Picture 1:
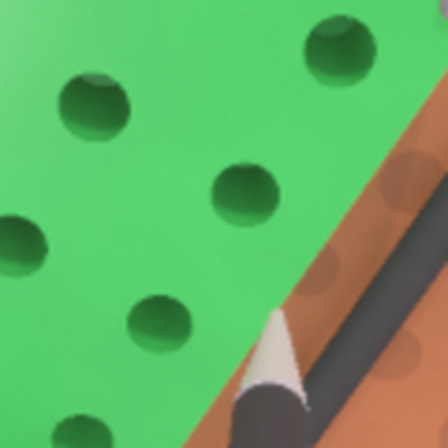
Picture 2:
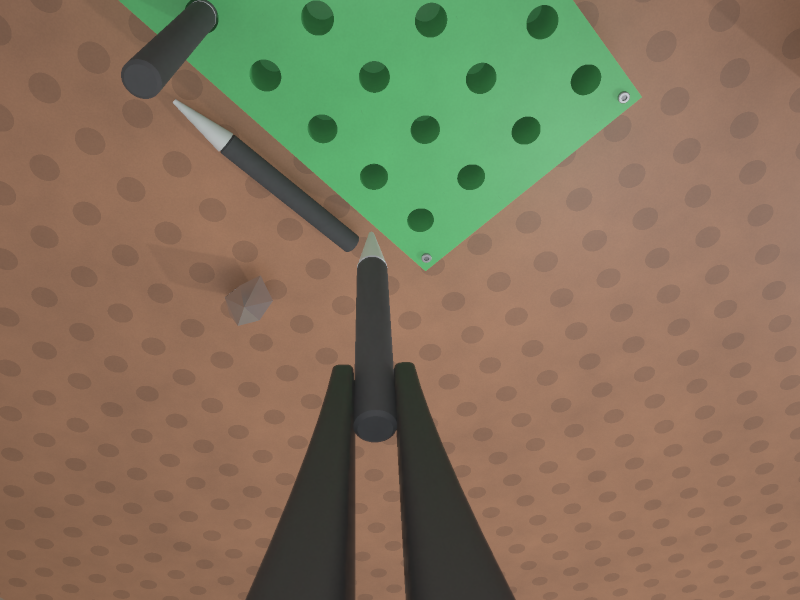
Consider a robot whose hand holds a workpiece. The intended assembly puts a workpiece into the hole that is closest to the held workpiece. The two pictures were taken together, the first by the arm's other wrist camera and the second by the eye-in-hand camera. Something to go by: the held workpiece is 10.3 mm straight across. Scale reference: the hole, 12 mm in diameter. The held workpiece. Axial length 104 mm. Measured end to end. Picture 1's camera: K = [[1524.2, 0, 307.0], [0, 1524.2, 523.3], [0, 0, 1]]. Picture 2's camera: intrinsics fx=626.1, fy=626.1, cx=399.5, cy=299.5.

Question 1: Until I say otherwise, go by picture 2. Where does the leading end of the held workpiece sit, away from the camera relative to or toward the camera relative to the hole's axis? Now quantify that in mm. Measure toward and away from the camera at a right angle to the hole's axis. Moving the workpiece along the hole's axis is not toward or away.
away, 3.7 mm
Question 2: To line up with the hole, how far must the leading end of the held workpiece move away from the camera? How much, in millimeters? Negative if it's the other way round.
-3.7
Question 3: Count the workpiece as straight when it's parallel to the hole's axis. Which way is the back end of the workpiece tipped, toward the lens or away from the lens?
Toward the lens
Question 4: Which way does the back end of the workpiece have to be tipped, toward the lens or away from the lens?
Away from the lens
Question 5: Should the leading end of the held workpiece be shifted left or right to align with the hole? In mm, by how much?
right, 1.7 mm
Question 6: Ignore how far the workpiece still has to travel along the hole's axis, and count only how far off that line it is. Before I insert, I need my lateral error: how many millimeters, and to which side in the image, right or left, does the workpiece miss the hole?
1.7 mm, left
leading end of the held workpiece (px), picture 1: (276, 314)
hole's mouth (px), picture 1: (245, 195)
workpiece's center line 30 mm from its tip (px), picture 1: (269, 424)
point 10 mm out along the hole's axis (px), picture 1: (246, 220)
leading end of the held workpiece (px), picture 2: (371, 234)
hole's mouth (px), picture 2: (374, 176)
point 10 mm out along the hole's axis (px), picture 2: (374, 187)
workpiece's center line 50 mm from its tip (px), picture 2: (372, 305)
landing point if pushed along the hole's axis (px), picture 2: (370, 185)
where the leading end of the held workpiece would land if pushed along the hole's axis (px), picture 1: (268, 199)
